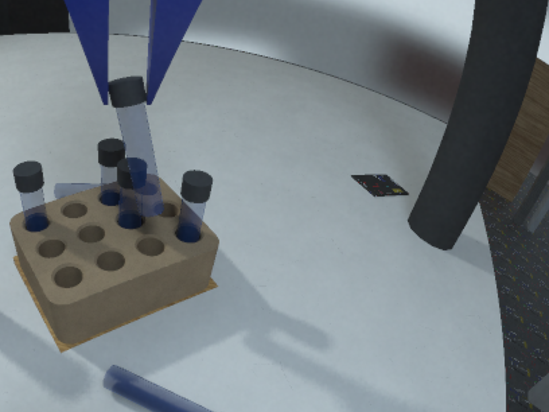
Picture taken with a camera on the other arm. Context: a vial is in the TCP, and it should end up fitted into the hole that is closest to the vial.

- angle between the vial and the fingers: 18°
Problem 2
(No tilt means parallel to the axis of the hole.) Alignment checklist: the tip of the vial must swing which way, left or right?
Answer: left
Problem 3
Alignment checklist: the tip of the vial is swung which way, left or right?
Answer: right
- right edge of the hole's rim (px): (164, 246)
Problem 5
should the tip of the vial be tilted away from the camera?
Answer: yes
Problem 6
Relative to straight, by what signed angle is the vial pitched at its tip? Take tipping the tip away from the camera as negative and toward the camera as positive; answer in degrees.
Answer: +10°
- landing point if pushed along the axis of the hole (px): (148, 244)
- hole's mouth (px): (151, 244)
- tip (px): (151, 211)
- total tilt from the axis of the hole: 17°
